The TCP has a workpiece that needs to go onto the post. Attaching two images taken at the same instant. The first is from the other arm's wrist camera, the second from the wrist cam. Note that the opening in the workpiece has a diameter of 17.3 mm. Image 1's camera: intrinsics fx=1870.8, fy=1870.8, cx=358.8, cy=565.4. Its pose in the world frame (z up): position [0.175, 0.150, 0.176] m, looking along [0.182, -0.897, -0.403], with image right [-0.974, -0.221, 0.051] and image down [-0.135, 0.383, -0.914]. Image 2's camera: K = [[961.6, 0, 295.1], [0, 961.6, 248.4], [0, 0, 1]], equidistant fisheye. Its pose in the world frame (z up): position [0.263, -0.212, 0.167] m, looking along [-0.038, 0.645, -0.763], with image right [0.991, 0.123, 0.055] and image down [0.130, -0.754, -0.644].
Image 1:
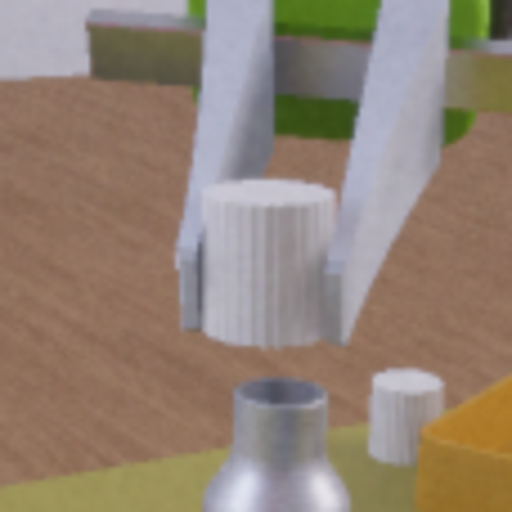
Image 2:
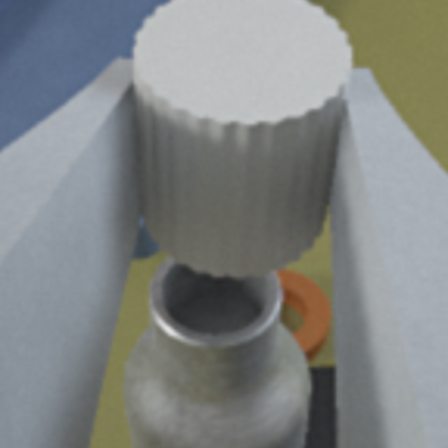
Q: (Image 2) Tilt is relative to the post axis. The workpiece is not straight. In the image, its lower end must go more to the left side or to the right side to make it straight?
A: right
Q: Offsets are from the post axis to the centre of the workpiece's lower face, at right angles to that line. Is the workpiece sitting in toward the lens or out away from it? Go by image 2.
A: out
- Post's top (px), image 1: (281, 391)
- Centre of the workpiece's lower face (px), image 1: (268, 330)
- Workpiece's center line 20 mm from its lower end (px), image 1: (268, 209)
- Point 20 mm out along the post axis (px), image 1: (285, 276)
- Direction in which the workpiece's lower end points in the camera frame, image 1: [-0.02, 0.93, 0.38]
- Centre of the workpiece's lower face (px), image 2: (234, 203)
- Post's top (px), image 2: (214, 290)
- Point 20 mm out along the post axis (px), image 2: (213, 173)
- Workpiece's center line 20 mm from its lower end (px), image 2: (242, 69)
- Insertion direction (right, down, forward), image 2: [-0.05, 0.64, 0.76]
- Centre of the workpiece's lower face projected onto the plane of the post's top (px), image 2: (233, 268)
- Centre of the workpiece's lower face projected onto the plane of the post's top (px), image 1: (265, 397)
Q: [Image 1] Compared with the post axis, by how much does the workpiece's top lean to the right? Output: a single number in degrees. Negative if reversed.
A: -1.5
